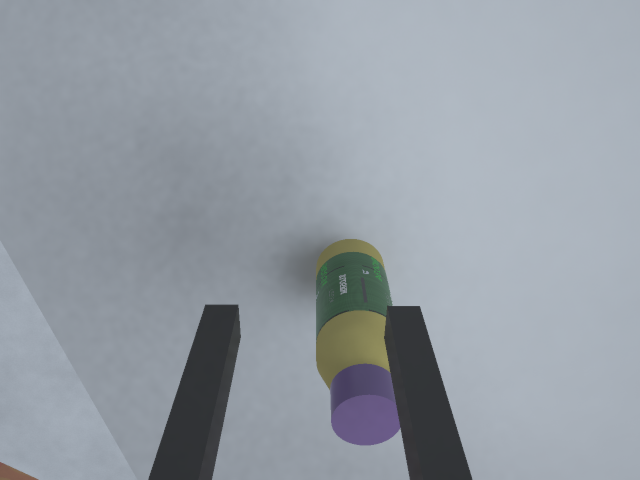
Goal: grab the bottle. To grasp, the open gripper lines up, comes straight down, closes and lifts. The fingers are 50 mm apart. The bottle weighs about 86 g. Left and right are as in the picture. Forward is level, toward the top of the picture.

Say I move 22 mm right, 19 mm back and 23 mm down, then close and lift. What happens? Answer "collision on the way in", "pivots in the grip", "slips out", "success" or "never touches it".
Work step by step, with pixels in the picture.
Open fingertips: (305, 322) and (429, 323)
Their height above the table: 90 mm
Way in: clear.
Between the pads: nothing. They close 7 mm to the side of it.
Answer: never touches it
